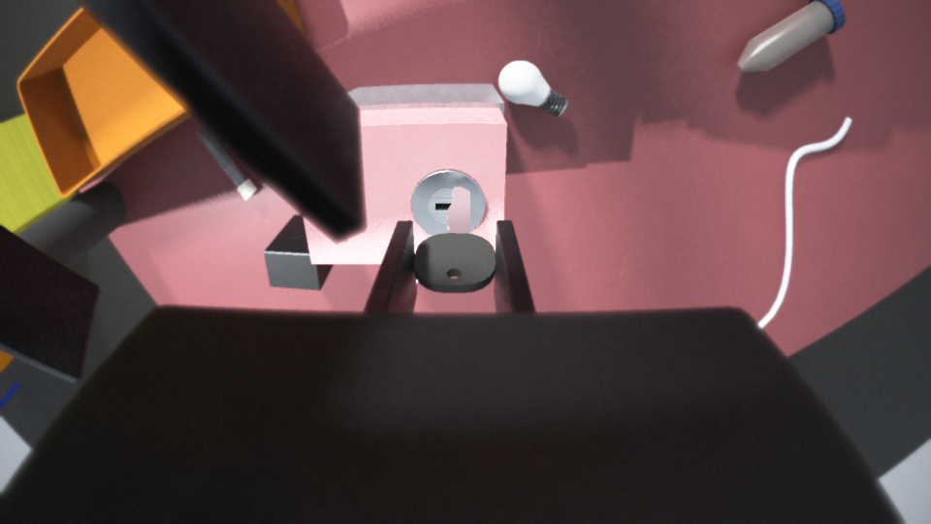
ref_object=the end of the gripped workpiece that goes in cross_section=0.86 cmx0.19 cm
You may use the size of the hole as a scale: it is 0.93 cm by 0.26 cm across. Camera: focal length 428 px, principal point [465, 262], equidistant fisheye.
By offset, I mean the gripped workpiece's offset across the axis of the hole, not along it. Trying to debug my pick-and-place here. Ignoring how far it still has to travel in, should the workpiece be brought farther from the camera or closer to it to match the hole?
Farther

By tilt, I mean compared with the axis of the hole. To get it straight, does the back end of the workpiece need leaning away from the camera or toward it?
Toward the camera

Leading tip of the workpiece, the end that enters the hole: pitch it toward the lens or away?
Away

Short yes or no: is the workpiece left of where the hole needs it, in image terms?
No

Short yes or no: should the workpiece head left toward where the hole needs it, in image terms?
Yes
